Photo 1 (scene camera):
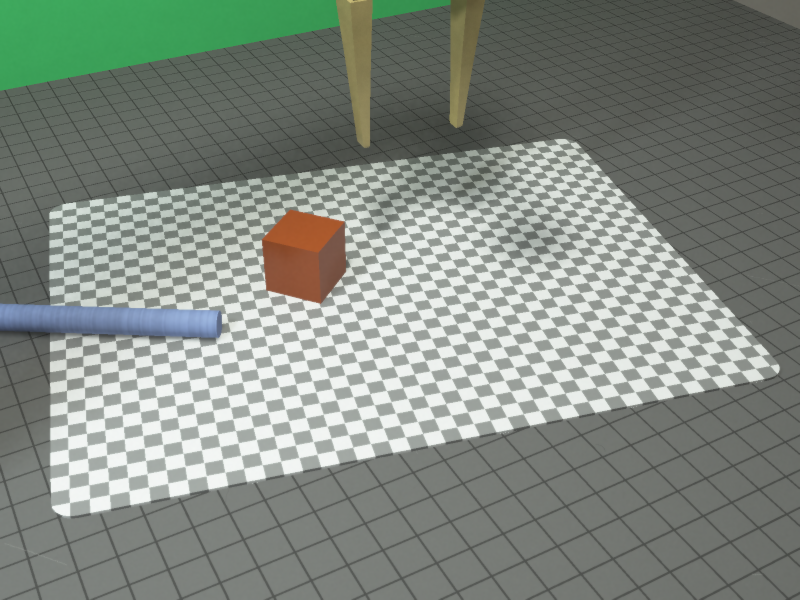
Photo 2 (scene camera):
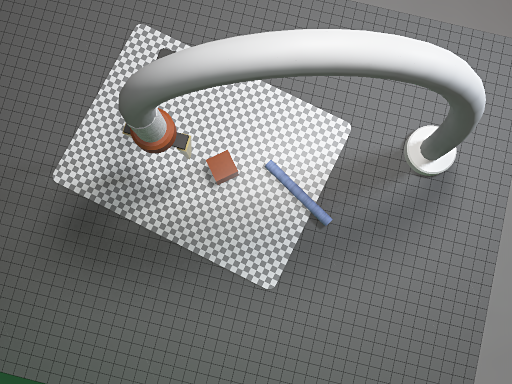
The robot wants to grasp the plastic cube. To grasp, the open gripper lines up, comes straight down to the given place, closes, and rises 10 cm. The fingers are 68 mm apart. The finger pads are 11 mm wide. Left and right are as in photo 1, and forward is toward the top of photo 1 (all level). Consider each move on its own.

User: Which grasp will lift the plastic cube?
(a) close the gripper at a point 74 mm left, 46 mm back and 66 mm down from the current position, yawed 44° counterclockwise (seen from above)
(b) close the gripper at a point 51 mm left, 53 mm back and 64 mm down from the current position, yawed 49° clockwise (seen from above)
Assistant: (a)

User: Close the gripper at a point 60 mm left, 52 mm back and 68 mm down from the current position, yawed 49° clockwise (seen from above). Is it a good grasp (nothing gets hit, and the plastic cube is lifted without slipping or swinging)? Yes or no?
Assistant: No

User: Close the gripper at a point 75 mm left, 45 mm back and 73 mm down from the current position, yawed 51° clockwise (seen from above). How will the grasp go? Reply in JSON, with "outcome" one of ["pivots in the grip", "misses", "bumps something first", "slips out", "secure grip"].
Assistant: {"outcome": "secure grip"}

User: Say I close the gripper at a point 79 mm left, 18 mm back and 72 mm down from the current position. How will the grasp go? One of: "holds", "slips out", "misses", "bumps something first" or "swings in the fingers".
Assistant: slips out

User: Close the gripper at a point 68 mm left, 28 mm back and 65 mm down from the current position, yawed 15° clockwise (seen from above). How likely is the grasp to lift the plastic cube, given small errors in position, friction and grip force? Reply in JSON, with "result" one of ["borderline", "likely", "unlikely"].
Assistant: {"result": "unlikely"}

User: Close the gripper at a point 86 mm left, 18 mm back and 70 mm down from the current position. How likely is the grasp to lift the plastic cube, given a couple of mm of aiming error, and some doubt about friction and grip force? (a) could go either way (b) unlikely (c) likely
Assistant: b

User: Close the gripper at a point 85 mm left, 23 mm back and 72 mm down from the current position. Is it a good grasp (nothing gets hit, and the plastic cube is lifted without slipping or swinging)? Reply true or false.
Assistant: false

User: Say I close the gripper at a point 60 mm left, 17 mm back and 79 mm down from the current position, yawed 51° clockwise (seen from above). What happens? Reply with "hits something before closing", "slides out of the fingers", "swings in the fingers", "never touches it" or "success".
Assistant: never touches it

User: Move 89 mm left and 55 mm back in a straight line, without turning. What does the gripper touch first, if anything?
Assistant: Nothing

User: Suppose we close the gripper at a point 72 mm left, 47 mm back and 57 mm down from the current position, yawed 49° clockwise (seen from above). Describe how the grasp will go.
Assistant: It's held firmly, and lifts cleanly.

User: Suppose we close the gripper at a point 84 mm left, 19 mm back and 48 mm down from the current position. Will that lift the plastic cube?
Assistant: No
